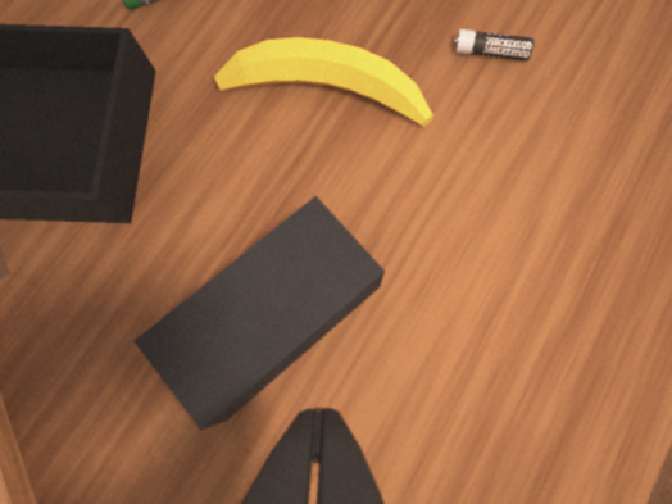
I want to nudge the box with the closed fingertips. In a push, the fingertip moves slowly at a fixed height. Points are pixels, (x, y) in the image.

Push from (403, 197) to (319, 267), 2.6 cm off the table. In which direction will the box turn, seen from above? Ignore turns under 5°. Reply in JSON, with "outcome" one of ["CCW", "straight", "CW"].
{"outcome": "straight"}
